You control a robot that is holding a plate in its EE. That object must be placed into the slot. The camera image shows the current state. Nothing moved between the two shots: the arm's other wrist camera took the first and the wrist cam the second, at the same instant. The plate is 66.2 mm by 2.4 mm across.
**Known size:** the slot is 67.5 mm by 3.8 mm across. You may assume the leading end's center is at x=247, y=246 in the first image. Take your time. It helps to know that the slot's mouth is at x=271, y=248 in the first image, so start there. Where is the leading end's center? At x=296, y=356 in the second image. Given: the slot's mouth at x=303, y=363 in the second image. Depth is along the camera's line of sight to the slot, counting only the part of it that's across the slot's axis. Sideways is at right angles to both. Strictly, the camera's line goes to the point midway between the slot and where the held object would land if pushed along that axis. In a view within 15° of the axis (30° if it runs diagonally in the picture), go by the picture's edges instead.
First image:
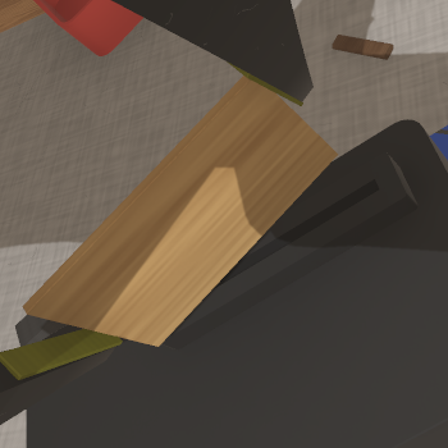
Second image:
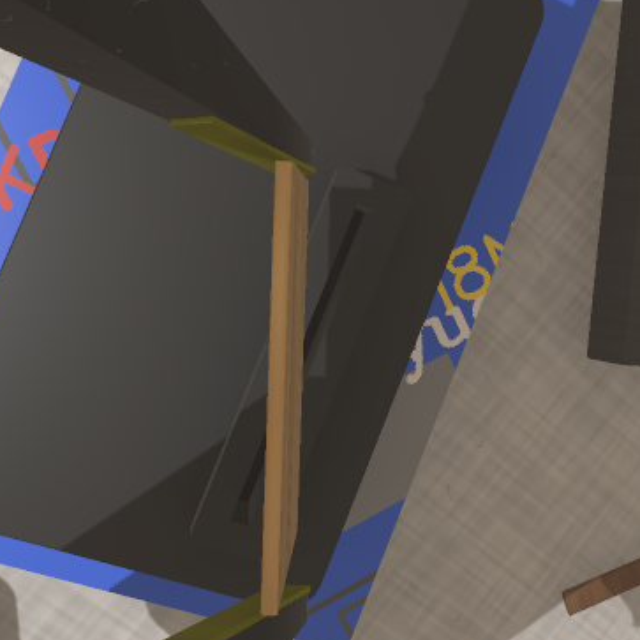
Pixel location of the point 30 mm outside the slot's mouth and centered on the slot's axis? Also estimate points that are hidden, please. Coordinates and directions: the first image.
x=201, y=201
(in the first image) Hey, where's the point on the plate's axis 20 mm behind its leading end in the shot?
x=202, y=222
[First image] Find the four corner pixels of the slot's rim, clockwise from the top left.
x=169, y=302, x=374, y=178, x=379, y=189, x=171, y=314
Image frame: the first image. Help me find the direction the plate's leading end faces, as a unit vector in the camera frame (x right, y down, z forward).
[0.36, 0.41, 0.84]
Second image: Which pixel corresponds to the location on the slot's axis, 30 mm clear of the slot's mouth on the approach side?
x=314, y=387
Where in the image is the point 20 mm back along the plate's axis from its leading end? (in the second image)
x=288, y=369
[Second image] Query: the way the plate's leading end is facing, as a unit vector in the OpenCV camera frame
[-0.18, -0.02, 0.98]
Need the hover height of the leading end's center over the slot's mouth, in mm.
9.5 mm
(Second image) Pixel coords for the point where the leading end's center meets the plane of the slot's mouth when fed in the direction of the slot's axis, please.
x=294, y=350
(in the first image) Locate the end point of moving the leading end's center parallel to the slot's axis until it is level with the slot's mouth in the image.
x=267, y=259
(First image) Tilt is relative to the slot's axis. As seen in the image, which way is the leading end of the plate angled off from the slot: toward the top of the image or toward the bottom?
top
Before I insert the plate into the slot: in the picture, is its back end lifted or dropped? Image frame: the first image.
Dropped
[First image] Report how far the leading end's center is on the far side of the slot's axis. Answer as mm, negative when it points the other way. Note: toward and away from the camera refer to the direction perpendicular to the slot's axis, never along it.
-1.3
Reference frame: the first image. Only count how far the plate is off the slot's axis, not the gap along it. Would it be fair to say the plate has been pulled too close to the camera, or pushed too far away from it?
pulled
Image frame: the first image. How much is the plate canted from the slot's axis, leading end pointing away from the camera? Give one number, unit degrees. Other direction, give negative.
7
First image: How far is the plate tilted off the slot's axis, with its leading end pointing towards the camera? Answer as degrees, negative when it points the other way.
-7
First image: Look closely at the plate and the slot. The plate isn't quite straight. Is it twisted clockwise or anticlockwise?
anticlockwise
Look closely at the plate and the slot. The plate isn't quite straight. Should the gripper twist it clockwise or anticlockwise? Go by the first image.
clockwise
